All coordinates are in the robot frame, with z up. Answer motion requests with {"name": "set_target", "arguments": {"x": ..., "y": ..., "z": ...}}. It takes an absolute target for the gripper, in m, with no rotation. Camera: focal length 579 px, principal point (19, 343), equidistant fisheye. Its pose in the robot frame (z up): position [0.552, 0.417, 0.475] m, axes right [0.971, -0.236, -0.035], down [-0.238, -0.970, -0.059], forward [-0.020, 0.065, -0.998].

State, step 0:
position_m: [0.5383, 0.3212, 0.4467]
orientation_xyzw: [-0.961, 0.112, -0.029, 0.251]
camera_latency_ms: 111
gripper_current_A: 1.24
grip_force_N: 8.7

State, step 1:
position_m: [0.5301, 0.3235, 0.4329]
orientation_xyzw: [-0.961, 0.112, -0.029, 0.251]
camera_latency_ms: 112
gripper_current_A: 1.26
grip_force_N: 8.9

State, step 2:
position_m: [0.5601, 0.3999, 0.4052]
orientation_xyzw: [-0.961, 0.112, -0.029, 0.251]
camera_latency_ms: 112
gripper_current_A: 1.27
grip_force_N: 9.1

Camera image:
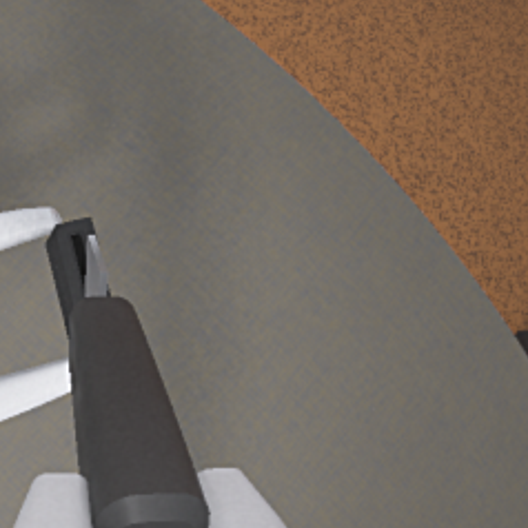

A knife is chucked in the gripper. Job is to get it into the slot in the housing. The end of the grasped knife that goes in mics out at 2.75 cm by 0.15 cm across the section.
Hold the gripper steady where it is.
{"name": "set_target", "arguments": {"x": 0.5601, "y": 0.3999, "z": 0.4052}}
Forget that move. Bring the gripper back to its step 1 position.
{"name": "set_target", "arguments": {"x": 0.5301, "y": 0.3235, "z": 0.4329}}
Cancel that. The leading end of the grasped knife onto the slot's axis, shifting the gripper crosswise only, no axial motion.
{"name": "set_target", "arguments": {"x": 0.5609, "y": 0.3978, "z": 0.4049}}
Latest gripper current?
1.27 A
